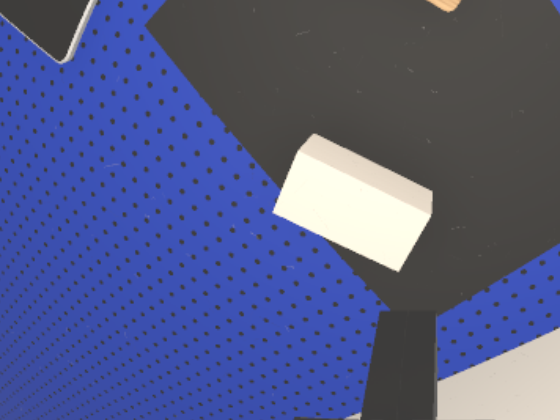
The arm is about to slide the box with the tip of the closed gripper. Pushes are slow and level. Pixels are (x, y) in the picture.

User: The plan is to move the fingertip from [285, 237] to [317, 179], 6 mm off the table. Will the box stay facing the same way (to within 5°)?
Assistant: No.
